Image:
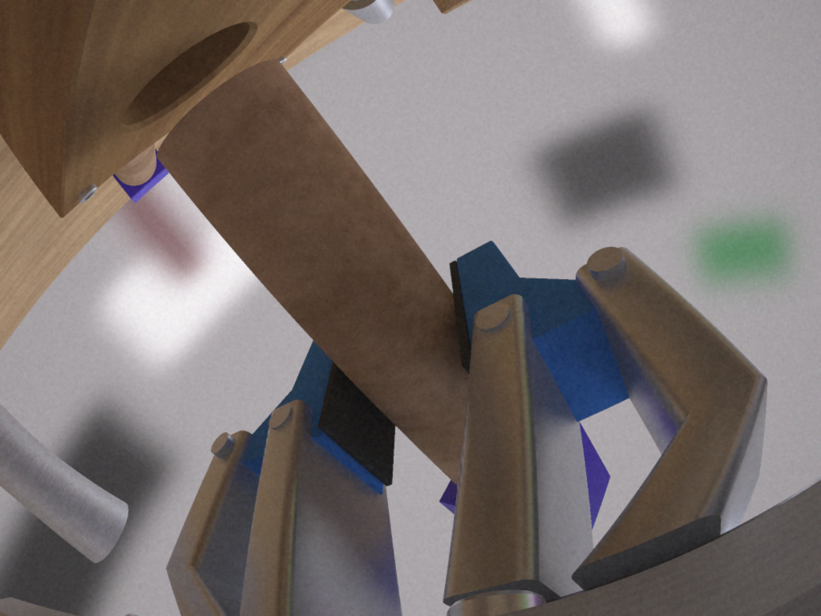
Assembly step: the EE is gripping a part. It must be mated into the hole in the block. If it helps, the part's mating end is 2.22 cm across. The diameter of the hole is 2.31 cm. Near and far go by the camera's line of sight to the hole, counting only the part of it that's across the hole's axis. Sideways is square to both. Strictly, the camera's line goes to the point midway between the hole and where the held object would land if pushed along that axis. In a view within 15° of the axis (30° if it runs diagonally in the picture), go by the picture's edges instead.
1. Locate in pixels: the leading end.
(218, 109)
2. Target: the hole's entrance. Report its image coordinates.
(188, 77)
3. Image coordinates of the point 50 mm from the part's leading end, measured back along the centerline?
(415, 352)
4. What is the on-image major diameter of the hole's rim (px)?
160 px
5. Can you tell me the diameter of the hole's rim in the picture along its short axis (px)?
36 px
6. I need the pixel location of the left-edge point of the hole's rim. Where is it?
(128, 129)
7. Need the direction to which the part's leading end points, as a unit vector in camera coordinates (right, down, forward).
[-0.56, -0.72, -0.41]
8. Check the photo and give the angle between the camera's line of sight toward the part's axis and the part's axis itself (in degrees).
78°
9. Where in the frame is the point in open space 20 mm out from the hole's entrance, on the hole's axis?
(266, 179)
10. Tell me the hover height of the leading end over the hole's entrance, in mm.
7 mm
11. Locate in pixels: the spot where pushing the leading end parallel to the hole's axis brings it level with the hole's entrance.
(191, 73)
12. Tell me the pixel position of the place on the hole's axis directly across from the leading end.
(215, 112)
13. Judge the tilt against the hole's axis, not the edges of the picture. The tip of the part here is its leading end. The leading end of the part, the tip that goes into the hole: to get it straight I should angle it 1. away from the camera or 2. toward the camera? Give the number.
2
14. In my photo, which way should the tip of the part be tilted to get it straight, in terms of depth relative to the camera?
Toward the camera
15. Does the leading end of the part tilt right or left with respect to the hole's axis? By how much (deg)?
left, 1°
